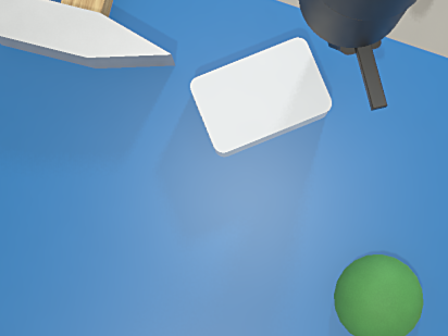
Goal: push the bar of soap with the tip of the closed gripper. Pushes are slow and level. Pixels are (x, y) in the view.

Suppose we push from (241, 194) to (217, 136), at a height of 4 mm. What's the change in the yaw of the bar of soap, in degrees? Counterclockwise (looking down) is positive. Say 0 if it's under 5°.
-23

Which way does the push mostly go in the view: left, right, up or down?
up
